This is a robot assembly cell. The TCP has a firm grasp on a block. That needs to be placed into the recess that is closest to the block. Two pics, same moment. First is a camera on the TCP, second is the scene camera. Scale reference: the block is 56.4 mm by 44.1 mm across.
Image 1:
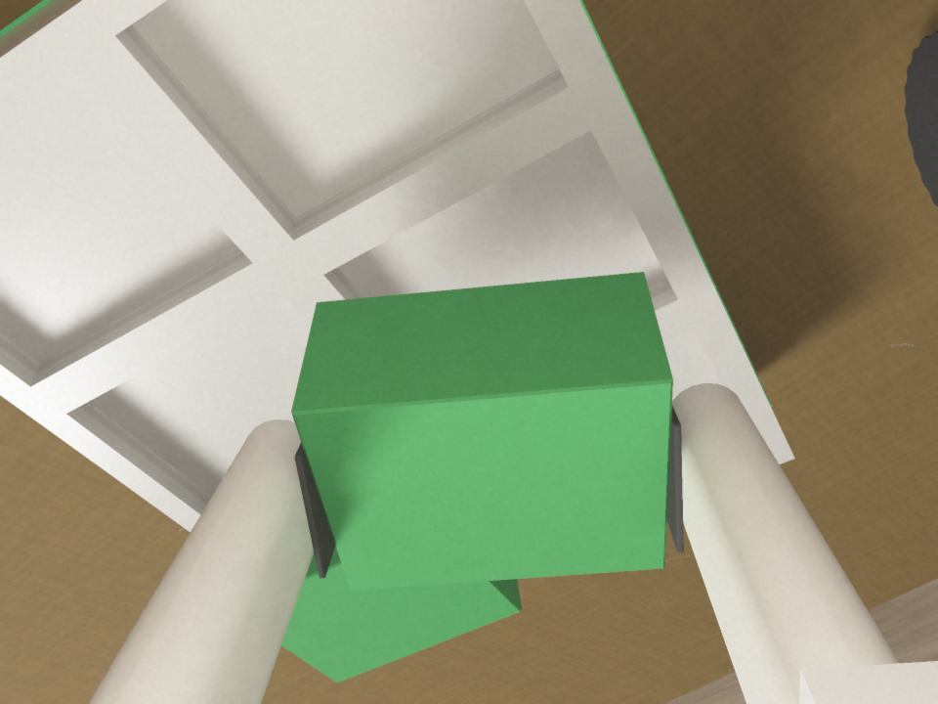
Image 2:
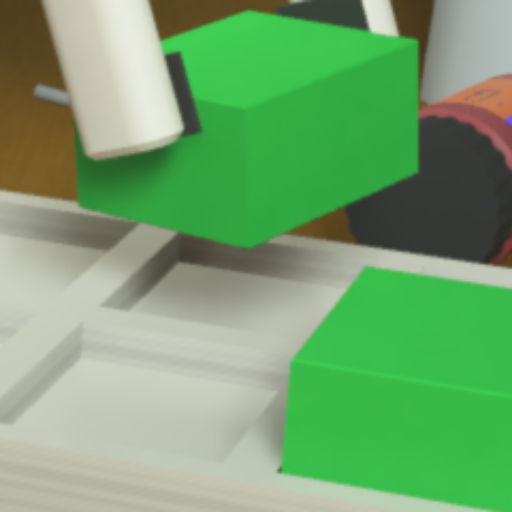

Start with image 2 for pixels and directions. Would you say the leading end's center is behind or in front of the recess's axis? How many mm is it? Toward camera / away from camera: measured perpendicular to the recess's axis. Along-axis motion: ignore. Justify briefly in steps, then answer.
Image 2: leading end at (250, 190), recess at (244, 282)
Image 1: leading end at (490, 382), recess at (507, 287)
Let g be the gap along the axis, d the offset away from image 2's camera, and s the offset to the right in image 2
s ≈ -0.4 mm
In image 2 it looks 18.8 mm out along the axis: 0.95 g + 0.32 d = 18.8
In image 1 it looks -6.6 mm across the axis (right is positive): 0.84 d + 0.54 s = -6.6
Solving: g = 22.3 mm, d = -7.6 mm
Answer: In front, 7.6 mm
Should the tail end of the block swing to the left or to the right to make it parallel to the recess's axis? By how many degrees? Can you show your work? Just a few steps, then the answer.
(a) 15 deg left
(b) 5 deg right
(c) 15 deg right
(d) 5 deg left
Leading end at (250, 190)
20 mm back along its center line: (247, 96)
If it were straight, that would be at (257, 96)
The difference has a component of 9.6 px to the left
At about 4.95 px/mm, that's 9.6 / 4.95 = 1.9 mm
Its tail end leans asin(1.9 / 20) = 5° that way, so its leading end points to the right
Answer: b
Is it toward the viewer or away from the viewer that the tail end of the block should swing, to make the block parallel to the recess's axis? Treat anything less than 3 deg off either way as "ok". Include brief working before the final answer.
If it were straight, the block would be seen about 73° from end-on
It's seen about 71° from end-on
Its tail end leans 73 - 71 = 2° toward the viewer, so its leading end points away from the viewer
Answer: ok
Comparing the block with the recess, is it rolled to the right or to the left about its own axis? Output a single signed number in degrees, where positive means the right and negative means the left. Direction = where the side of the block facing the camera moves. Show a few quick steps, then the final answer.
Across its leading end, its midline runs from (167, 171) to (336, 210)
Matched to the recess, that would run from (147, 184) to (355, 197)
So it's rolled about 23° to the left
Answer: -23
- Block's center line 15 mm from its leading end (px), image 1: (492, 438)
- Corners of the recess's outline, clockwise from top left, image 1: (323, 274), (591, 130), (678, 299), (441, 410)
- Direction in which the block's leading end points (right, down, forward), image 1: [0.00, -0.64, 0.77]
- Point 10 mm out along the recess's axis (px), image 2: (248, 237)
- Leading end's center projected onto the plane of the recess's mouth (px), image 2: (242, 293)
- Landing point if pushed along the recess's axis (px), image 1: (478, 308)
